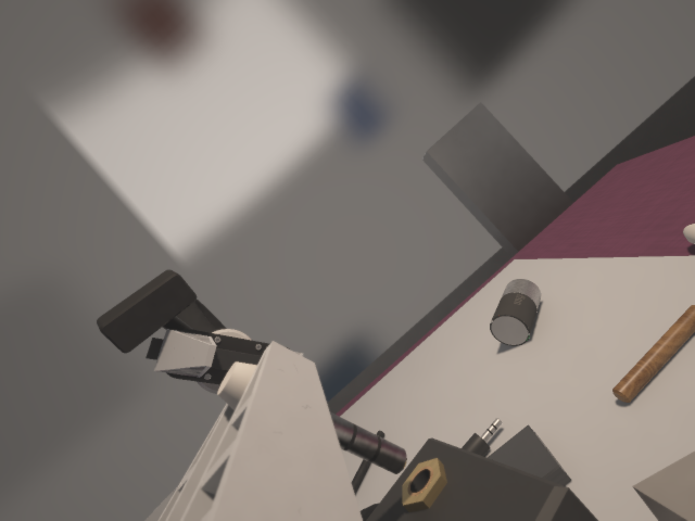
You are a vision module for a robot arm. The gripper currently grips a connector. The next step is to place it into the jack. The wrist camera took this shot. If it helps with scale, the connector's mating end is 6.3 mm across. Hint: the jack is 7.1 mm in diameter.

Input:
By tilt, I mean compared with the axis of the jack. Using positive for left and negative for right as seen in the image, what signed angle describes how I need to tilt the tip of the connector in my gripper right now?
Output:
19°
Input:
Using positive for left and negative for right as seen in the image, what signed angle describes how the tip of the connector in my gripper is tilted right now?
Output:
-19°
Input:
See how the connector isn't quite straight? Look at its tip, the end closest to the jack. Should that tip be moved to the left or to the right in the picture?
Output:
Left
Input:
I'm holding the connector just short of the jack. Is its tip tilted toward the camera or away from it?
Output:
Away from the camera.
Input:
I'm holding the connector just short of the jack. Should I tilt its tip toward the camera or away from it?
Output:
Toward the camera.
